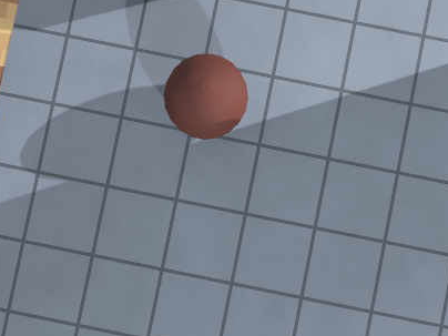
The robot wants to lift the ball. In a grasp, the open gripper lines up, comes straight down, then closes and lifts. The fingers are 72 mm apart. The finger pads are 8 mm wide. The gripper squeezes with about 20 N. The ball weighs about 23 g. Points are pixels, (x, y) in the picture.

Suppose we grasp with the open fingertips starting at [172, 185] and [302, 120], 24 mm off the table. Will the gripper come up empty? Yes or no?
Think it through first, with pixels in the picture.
Way in: clear.
Between the pads: nothing. They close 8 mm to the side of it.
Answer: Yes
